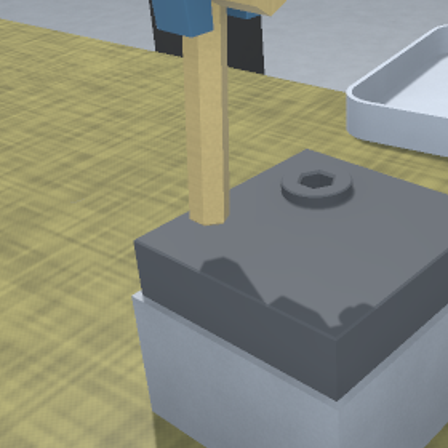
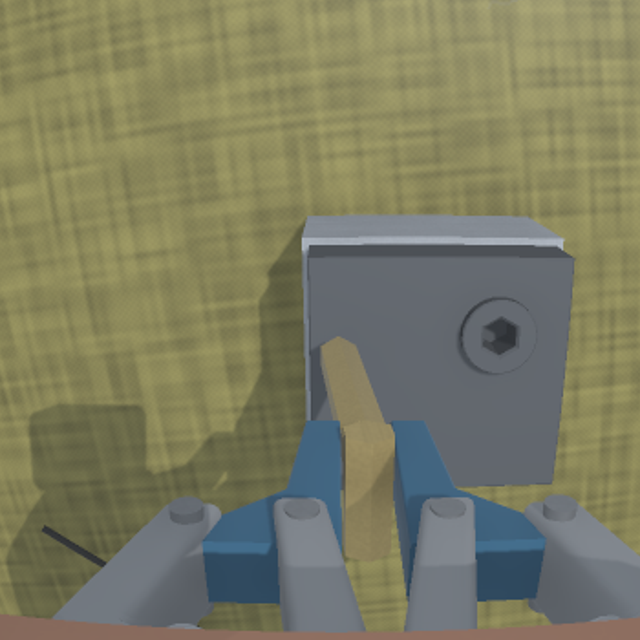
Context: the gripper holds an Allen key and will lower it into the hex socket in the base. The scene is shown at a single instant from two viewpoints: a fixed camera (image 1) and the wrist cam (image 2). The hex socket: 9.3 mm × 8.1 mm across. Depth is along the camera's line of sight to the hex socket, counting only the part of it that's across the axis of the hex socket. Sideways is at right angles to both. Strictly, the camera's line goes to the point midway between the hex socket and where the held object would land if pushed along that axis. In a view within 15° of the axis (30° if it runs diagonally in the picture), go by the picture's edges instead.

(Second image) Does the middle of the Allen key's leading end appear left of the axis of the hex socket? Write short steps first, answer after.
Tip at [338, 354], hex socket at [500, 338]
Gap along the axis ≈ 6.5 mm
Pushed straight in, it lands at [338, 345]
Its miss has a component of 156.6 px left
Scale that way ≈ 4.24 px/mm
Offset = 156.6 / 4.24 = 36.9 mm
So: yes

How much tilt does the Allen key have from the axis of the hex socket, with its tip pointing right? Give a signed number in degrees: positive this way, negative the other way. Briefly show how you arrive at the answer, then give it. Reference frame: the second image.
Tip at [338, 354]
50 mm back along its center line: [367, 453]
If it were straight, that would be at [338, 454]
The difference has a component of 26.9 px right
At about 6.05 px/mm, that's 26.9 / 6.05 = 4.4 mm
Its back end leans asin(4.4 / 50) = 5° that way, so its tip points left
So: -5

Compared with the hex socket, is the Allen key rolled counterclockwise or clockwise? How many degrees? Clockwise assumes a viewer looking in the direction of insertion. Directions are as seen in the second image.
1° clockwise

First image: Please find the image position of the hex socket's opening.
[316, 179]

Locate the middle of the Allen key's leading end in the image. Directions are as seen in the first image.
[209, 218]

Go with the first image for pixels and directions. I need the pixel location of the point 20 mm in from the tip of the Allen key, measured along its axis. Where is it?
[207, 132]

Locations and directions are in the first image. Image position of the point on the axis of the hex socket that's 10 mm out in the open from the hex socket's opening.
[315, 143]

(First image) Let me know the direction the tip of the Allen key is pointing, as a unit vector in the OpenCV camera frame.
[-0.03, 0.89, 0.46]

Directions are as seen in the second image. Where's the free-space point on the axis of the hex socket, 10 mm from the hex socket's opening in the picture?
[509, 351]

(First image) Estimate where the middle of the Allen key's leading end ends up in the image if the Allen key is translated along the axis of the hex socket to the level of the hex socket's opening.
[212, 243]
